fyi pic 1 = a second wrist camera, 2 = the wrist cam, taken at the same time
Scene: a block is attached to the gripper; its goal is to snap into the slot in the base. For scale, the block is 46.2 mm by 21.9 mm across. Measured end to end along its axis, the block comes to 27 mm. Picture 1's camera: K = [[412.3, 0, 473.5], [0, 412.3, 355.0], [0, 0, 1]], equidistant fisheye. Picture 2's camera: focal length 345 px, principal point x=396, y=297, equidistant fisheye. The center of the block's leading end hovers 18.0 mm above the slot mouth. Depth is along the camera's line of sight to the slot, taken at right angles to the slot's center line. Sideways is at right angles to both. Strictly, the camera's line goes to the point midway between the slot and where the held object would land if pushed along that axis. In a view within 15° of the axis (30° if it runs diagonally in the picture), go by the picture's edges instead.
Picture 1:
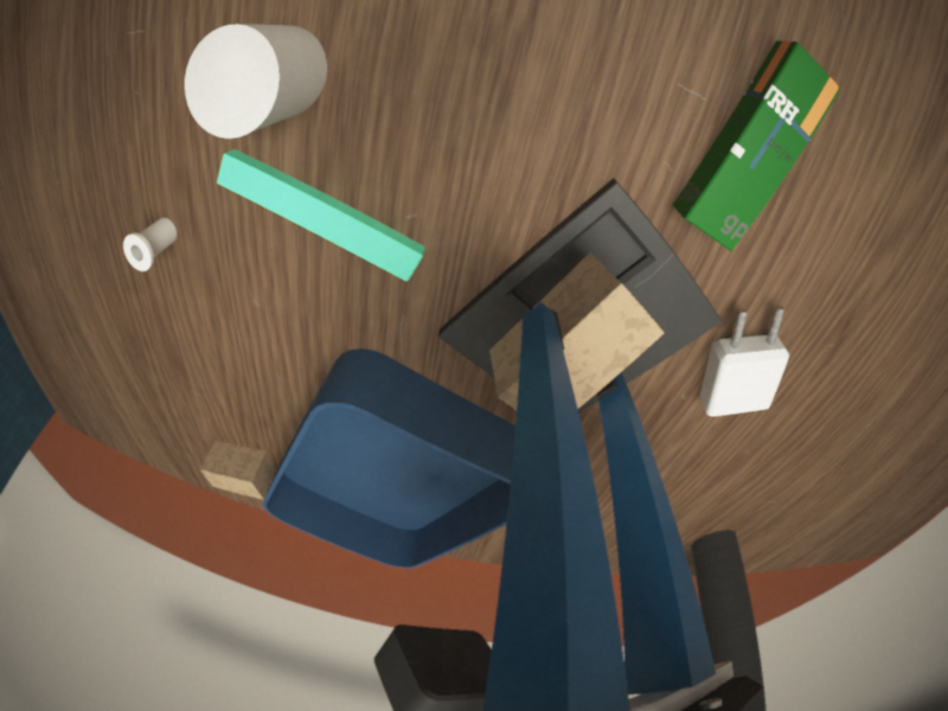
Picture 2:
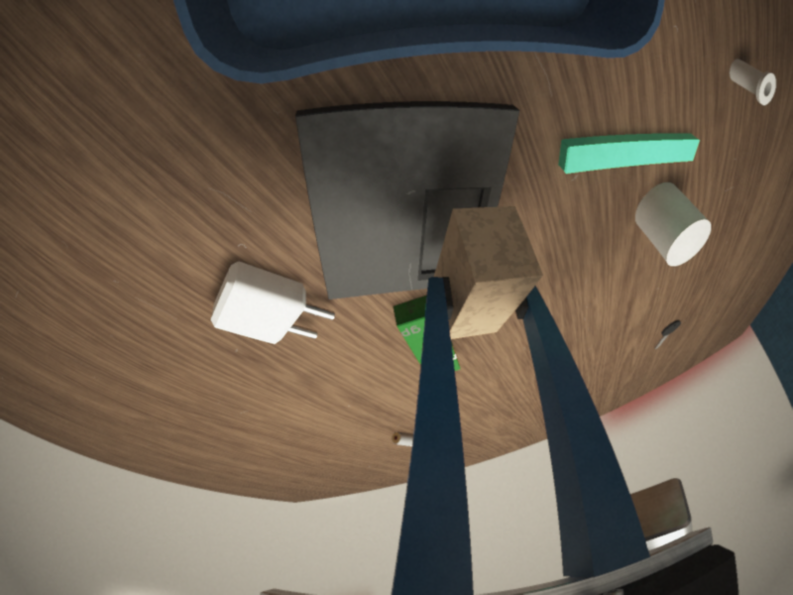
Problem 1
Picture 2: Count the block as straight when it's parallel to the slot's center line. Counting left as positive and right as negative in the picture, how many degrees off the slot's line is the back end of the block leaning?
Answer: 5°

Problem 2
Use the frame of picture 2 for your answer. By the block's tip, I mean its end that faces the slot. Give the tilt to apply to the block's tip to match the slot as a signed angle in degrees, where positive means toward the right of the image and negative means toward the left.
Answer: -5°

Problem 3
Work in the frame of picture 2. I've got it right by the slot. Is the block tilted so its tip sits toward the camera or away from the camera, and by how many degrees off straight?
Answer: Tip toward the camera, 12°

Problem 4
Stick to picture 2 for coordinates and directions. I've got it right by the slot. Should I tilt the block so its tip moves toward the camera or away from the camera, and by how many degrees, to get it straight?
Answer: Tip away from the camera, 12°

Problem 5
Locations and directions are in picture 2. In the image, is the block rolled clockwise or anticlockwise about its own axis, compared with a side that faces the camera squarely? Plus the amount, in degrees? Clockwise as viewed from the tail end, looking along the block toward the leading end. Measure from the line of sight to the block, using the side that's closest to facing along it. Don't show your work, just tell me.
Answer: 23° clockwise

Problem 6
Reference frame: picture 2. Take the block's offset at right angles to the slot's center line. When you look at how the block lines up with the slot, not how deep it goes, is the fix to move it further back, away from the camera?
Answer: Yes

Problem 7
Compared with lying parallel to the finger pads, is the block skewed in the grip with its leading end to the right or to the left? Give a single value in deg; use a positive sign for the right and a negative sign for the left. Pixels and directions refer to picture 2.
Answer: -9
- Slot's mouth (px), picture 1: x=579, y=277
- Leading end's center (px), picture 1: x=560, y=322
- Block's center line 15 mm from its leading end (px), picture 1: x=572, y=344
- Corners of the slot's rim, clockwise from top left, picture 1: x=511, y=296, x=610, y=214, x=649, y=259, x=552, y=331
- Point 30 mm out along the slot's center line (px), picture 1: x=591, y=326
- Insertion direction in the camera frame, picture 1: [0.09, -0.65, 0.76]
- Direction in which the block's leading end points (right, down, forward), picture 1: [-0.06, -0.51, 0.86]
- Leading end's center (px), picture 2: x=469, y=247
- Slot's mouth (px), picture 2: x=451, y=237
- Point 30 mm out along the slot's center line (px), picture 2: x=472, y=290
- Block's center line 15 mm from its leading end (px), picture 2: x=479, y=282
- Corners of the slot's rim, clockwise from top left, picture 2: x=430, y=193, x=486, y=191, x=467, y=272, x=421, y=277
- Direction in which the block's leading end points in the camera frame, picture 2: [-0.15, -0.89, 0.43]
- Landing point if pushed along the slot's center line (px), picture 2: x=455, y=217
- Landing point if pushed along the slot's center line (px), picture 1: x=556, y=294
